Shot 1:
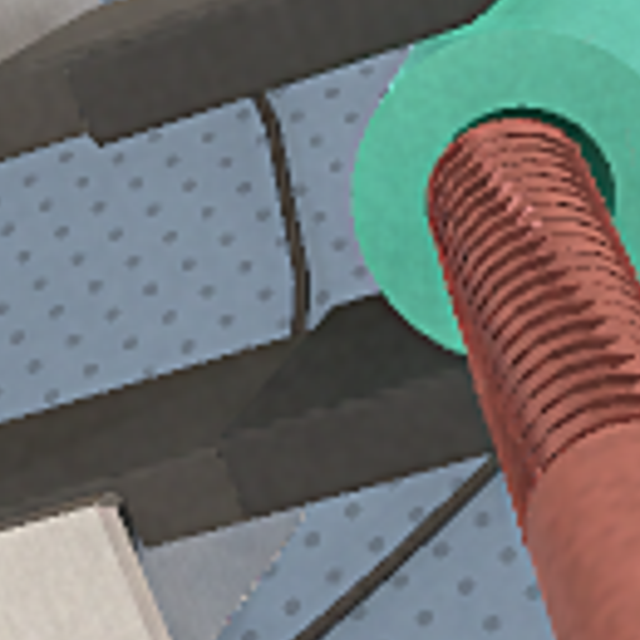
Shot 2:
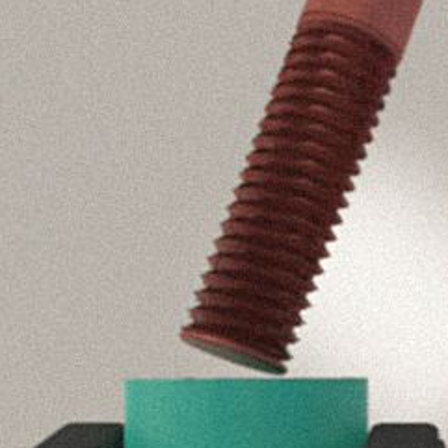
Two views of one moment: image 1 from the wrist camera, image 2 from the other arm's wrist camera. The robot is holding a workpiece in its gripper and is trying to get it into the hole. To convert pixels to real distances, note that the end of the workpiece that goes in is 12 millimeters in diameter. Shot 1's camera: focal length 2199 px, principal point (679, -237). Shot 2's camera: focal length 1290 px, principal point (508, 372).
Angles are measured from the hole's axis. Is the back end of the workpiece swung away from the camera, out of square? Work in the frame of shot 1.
Yes

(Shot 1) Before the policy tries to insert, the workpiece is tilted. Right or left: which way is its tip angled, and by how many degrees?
Left, 19 degrees

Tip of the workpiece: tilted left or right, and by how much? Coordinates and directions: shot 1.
Left by 19°

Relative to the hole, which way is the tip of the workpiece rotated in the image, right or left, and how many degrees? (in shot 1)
Left, 19 degrees

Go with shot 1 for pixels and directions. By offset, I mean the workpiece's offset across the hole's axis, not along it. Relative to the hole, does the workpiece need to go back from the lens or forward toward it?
Back from the lens, 0.9 mm.

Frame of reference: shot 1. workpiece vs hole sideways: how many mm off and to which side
1.4 mm, left

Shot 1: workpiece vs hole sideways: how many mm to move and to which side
1.4 mm, right

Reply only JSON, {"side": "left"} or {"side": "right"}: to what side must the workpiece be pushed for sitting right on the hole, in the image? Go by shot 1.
{"side": "right"}
